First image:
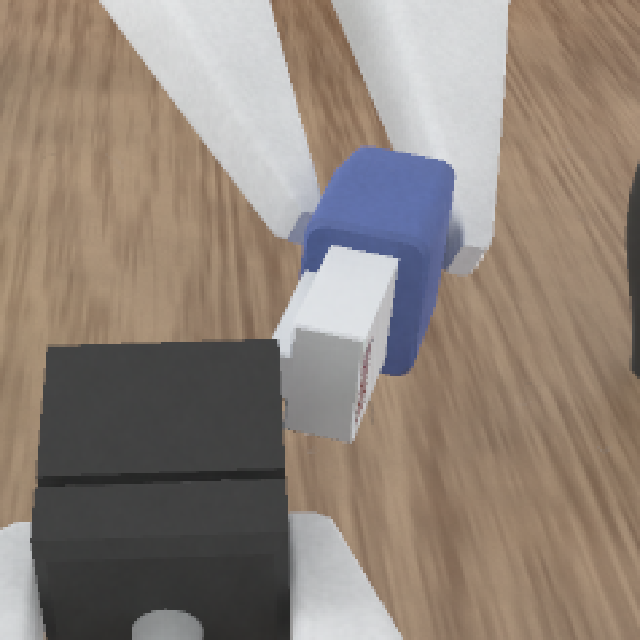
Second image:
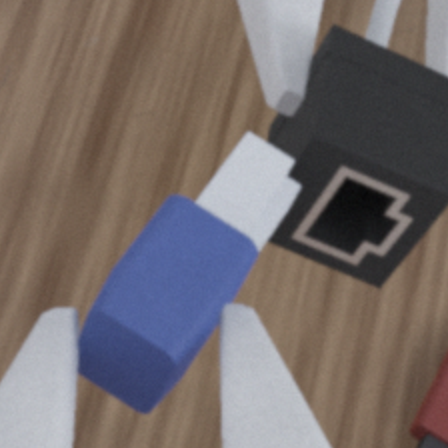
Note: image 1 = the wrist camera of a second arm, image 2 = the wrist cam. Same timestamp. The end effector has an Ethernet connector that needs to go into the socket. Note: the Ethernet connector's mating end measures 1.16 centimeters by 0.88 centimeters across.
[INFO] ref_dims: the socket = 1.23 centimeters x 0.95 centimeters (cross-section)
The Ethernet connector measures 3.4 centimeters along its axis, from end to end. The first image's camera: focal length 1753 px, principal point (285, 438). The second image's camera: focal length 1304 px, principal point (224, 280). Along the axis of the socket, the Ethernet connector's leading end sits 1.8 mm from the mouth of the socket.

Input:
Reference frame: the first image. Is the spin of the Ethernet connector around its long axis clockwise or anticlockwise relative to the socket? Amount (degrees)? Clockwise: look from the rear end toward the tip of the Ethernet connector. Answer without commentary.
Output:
4.5 deg anticlockwise
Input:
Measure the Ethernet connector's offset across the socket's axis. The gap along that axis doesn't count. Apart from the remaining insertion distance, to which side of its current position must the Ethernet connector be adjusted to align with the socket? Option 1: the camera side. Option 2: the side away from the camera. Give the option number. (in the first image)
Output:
2
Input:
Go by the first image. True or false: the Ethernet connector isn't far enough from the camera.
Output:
True
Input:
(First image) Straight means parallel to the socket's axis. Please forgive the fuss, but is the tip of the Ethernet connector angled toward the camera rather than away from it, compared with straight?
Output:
Yes
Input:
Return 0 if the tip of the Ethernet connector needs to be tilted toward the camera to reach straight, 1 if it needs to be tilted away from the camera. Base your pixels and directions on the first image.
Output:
1
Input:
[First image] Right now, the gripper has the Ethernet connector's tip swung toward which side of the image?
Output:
Left
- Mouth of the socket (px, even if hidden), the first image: (169, 424)
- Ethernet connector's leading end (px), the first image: (322, 386)
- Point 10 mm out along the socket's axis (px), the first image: (170, 350)
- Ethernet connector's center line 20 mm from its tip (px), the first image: (369, 277)
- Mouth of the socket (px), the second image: (349, 217)
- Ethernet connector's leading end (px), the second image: (258, 172)
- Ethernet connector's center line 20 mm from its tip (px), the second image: (180, 280)
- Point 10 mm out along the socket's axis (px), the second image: (342, 273)
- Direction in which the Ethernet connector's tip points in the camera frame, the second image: [0.46, -0.67, 0.58]
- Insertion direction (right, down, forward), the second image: [0.15, -0.72, 0.67]
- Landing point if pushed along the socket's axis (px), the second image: (259, 163)
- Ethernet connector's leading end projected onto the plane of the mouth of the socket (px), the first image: (323, 399)
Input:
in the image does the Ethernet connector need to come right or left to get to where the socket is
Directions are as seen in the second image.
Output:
right
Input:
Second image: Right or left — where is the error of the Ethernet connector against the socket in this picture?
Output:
Left
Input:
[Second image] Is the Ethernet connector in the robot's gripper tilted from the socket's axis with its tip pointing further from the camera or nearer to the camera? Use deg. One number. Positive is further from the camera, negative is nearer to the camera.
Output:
-3.3
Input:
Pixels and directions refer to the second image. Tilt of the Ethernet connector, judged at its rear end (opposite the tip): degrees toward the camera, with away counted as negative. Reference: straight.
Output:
-3.3°
